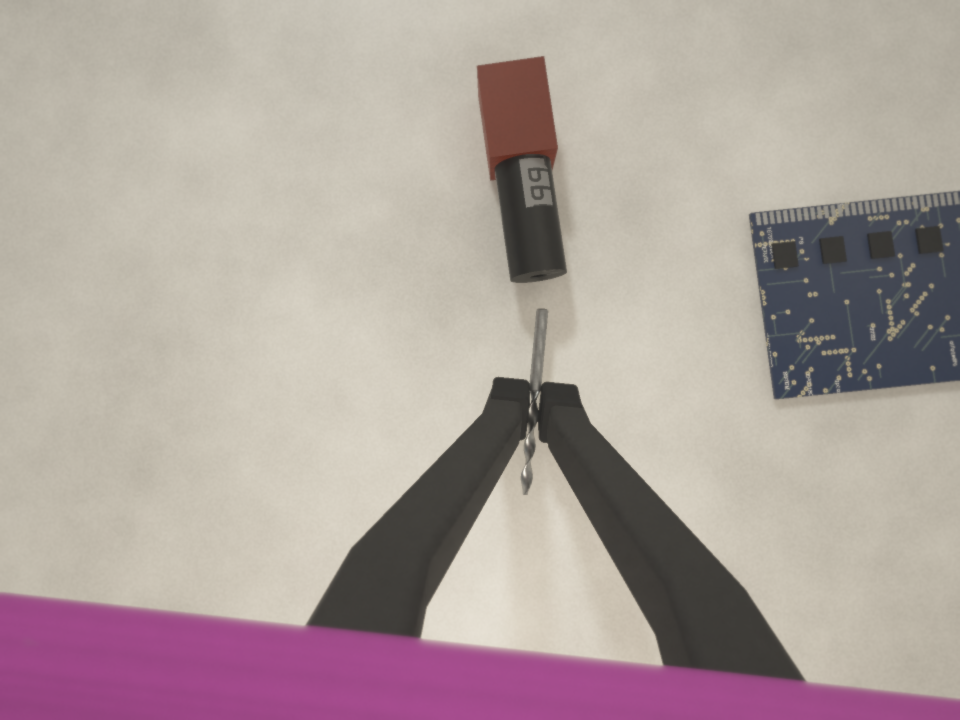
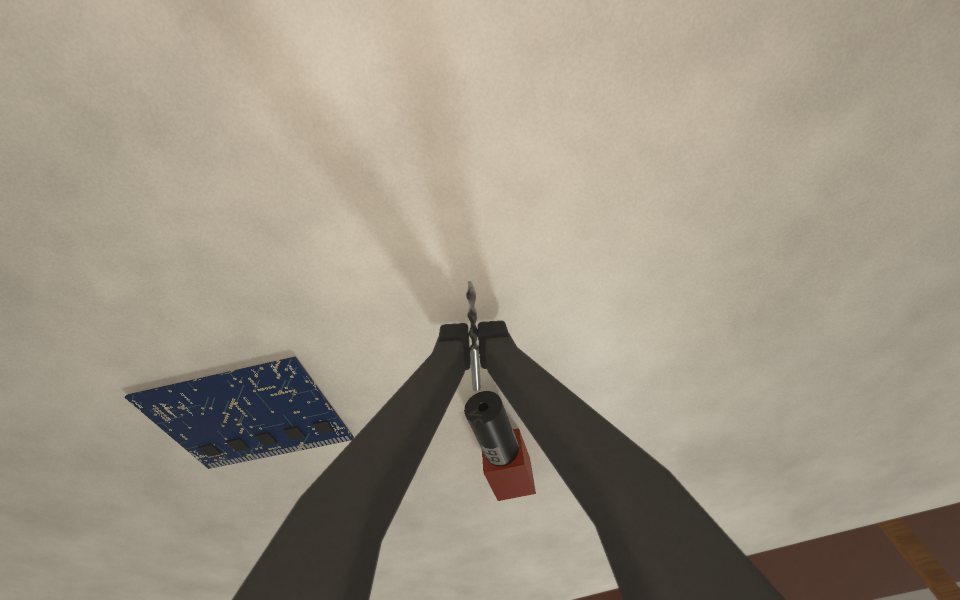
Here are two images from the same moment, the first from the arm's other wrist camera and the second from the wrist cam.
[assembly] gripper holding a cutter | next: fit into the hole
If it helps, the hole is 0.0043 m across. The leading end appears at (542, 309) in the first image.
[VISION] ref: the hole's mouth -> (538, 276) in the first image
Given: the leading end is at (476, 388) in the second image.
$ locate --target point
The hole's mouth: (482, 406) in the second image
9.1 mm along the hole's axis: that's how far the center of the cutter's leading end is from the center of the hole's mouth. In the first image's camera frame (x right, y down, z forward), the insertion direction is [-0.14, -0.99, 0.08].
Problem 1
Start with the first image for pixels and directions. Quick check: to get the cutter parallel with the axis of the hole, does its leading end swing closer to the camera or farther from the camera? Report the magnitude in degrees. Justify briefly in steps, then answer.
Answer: If it were straight, the cutter would be seen about 83° from end-on
It's seen about 81° from end-on
Its tail end leans 83 - 81 = 2° closer to the camera, so its leading end points farther from the camera
=> 2° closer
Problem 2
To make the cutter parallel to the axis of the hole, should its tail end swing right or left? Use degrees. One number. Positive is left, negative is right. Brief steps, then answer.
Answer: Leading end at (542, 309)
50 mm back along its center line: (526, 485)
If it were straight, that would be at (567, 484)
The difference has a component of 41.4 px left
At about 3.58 px/mm, that's 41.4 / 3.58 = 11.6 mm
Its tail end leans asin(11.6 / 50) = 13° that way, so its leading end points right
=> -13
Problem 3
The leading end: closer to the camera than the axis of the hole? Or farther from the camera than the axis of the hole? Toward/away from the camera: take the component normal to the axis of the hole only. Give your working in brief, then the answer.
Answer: The first image: leading end at (542, 309), hole at (538, 276)
The second image: leading end at (476, 388), hole at (482, 406)
Let g be the gap along the axis, d the offset away from the first image's camera, and s the offset to the right in the first image
s ≈ -0.2 mm
In the first image it looks 9.4 mm out along the axis: 0.98 g + 0.18 d = 9.4
In the second image it looks 7.6 mm out along the axis: 0.64 g + 0.75 d + 0.13 s = 7.6
Solving: g = 9.2 mm, d = 2.4 mm
=> farther
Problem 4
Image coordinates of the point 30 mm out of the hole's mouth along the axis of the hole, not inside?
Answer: (553, 381)
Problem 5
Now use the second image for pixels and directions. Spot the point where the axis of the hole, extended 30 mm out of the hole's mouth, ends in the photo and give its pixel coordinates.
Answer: (461, 357)
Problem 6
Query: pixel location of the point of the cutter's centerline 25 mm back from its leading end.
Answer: (473, 344)
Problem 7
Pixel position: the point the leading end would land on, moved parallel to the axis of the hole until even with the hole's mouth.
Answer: (482, 402)
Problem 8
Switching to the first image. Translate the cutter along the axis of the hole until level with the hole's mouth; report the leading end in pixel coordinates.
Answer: (537, 278)
